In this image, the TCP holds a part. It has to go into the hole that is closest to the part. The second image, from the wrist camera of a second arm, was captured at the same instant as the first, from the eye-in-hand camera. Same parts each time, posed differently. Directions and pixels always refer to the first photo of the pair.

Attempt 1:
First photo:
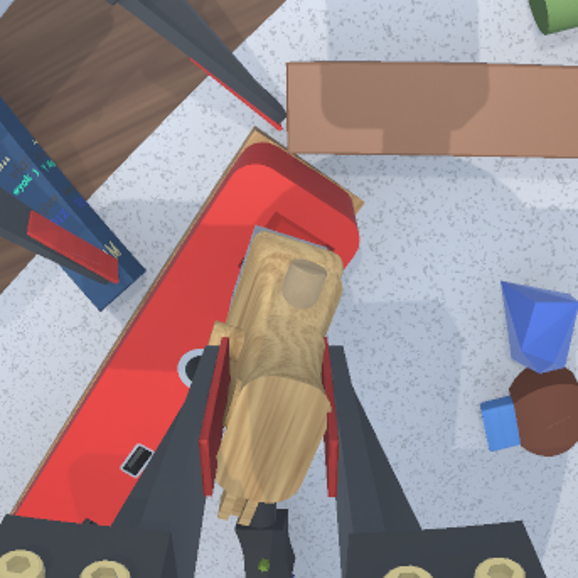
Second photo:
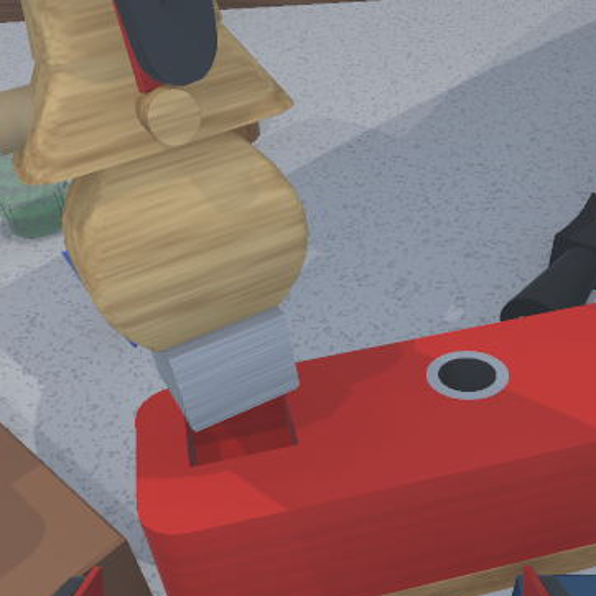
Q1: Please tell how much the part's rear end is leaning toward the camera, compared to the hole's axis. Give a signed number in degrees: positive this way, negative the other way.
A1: 3
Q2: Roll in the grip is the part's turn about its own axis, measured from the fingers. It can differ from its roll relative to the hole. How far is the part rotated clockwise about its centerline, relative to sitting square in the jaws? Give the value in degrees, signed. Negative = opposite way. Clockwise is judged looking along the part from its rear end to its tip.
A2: 19
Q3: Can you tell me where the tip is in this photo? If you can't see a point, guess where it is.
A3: [279, 268]

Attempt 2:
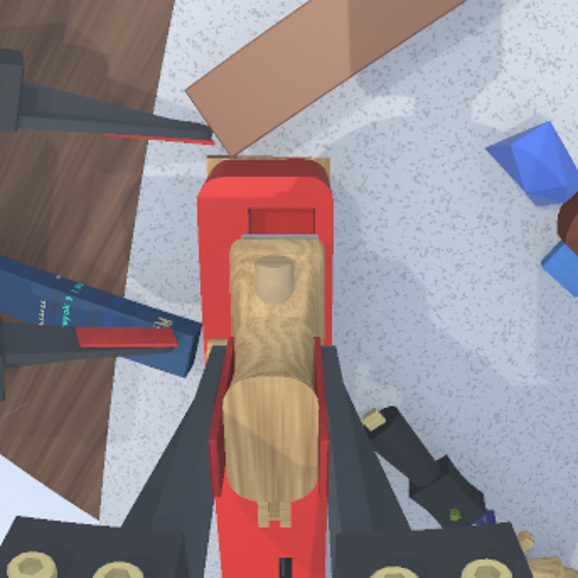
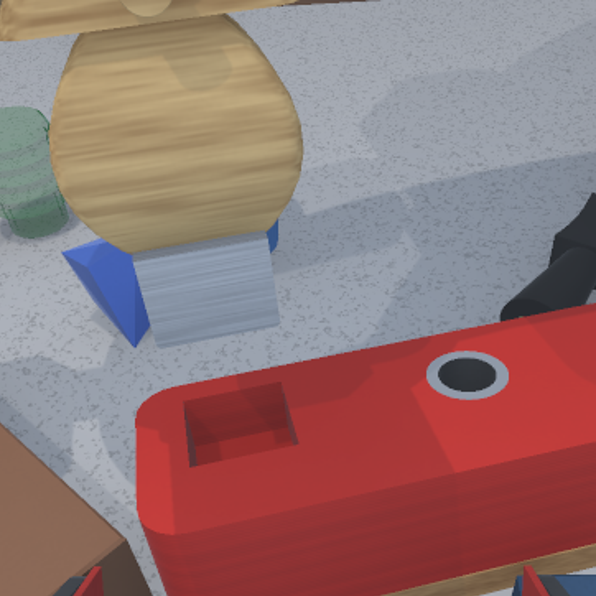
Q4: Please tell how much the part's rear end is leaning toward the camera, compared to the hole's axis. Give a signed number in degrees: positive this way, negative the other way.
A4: 0
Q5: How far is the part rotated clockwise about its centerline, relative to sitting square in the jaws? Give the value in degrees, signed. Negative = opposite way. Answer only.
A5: 0
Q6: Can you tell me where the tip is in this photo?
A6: [280, 268]
